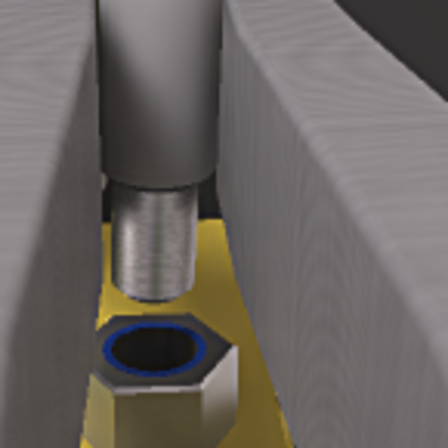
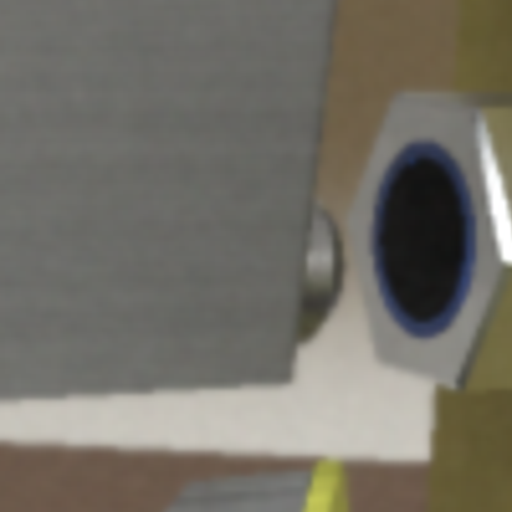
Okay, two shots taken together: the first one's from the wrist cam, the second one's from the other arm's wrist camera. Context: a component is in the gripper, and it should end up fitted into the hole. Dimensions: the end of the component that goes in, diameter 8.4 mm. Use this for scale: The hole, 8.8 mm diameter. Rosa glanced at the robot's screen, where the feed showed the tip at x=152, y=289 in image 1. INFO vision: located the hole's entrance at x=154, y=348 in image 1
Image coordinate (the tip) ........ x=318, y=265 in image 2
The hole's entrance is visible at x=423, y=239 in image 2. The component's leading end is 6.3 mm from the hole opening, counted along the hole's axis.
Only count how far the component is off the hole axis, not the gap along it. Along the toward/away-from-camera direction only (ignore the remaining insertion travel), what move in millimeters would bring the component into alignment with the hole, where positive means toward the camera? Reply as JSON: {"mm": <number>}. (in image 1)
{"mm": 1.2}
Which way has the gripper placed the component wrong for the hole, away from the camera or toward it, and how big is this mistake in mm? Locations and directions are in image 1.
Away from the camera, 1.2 mm.
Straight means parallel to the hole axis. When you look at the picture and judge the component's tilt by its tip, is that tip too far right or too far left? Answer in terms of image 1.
The tip is too far left.
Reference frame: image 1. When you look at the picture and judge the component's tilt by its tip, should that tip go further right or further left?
The tip should go further right.
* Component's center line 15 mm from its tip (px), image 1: x=156, y=153
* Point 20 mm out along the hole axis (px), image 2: x=74, y=248
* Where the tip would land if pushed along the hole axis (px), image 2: x=422, y=262
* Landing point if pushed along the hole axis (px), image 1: x=153, y=342
